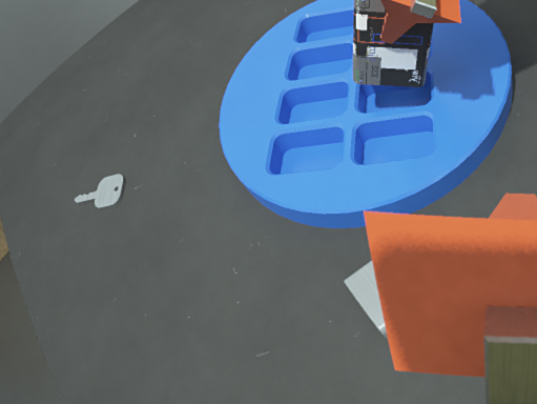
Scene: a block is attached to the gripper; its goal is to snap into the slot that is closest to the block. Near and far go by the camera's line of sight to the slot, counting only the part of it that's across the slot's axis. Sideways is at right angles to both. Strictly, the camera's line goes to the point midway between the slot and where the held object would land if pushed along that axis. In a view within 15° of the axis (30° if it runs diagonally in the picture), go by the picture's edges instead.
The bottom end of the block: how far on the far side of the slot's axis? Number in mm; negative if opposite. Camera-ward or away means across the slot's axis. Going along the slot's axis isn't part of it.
1
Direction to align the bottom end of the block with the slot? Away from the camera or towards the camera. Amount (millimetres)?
towards, 1 mm
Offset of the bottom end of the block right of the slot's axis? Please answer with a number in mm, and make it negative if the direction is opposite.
1
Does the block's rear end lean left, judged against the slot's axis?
no
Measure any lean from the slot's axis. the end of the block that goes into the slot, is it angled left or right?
left
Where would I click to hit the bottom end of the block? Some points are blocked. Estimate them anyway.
[389, 70]
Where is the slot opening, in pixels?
[393, 89]
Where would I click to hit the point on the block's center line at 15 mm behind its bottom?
[390, 50]
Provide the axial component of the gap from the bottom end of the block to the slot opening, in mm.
15 mm
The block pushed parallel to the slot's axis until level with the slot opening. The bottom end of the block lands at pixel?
[394, 87]
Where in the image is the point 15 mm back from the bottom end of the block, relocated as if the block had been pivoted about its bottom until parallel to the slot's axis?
[383, 50]
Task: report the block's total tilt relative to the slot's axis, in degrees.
15.4 deg
